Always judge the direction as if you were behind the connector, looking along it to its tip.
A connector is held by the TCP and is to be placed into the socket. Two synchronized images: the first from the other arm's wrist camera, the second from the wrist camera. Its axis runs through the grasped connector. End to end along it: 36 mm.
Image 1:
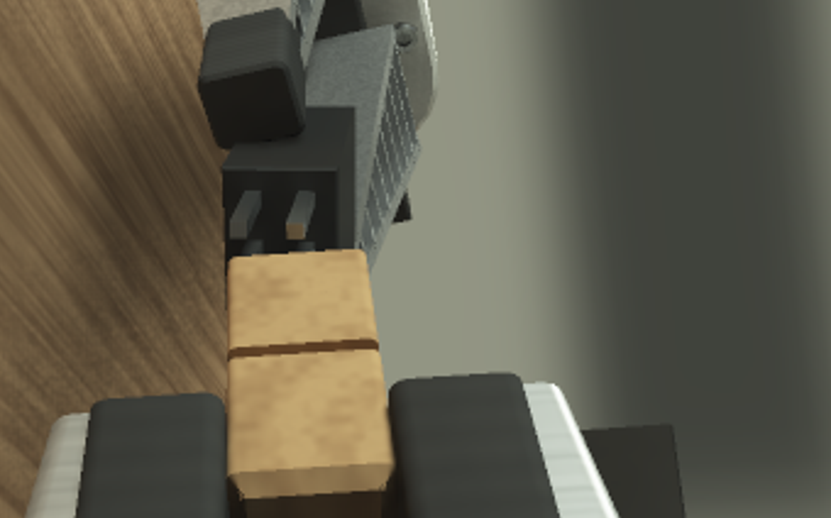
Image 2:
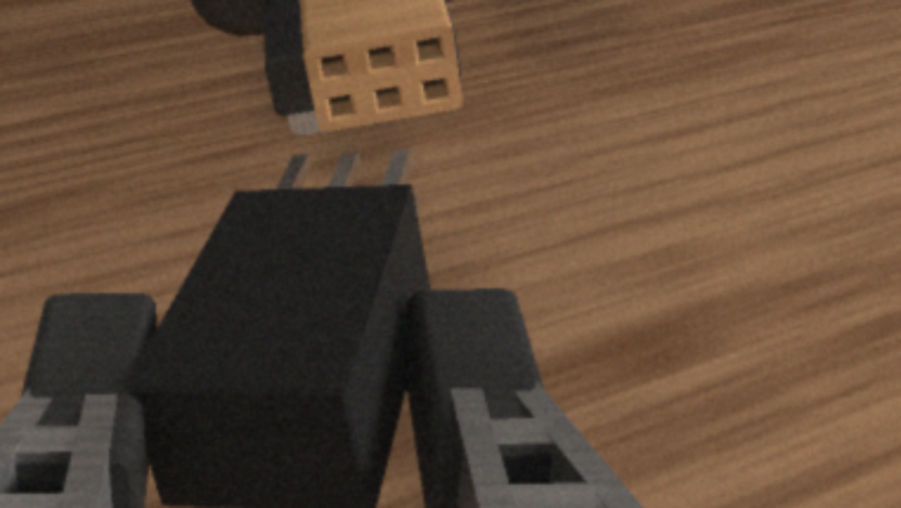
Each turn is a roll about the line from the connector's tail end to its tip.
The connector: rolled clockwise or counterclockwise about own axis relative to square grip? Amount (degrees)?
12 deg counterclockwise
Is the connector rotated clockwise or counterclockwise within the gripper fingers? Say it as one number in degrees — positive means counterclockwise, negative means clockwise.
12
